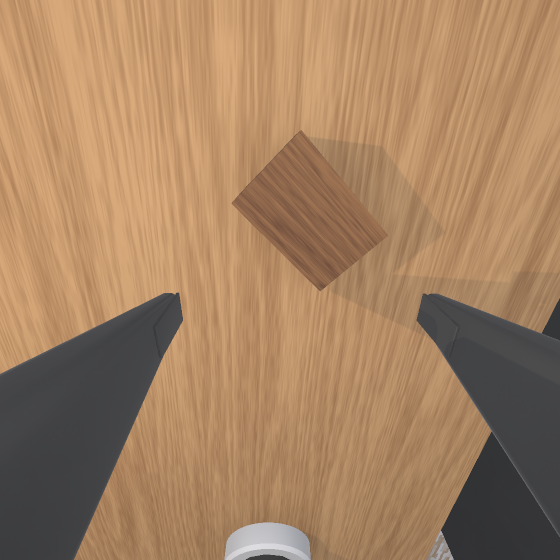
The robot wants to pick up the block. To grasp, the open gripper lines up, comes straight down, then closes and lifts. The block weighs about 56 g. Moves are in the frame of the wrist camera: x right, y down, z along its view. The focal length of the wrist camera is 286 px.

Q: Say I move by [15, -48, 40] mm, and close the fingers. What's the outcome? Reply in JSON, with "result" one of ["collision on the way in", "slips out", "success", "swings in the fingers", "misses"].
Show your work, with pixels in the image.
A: Open fingertips: [235, 210] and [410, 211]
Their height above the table: 11 mm
Way in: clear.
The fingers overlap it by 27 mm from their tips.
Width at the pads: 51 mm
Once gripped, the pads press on it about 15° from head-on.
Weight: about 56 g
Center of mass: [307, 211], 3 mm horizontally from the middle of where it's gripped
The pads can hold that.
Answer: {"result": "success"}

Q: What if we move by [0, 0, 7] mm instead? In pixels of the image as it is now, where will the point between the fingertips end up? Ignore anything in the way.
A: [299, 305]

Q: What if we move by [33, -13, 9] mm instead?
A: [377, 274]

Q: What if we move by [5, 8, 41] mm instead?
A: [305, 314]

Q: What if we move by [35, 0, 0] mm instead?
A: [389, 306]

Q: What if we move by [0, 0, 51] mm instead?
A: [294, 298]

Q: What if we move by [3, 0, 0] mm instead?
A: [308, 306]

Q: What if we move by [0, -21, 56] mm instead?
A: [294, 261]

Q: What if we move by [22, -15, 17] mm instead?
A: [345, 269]
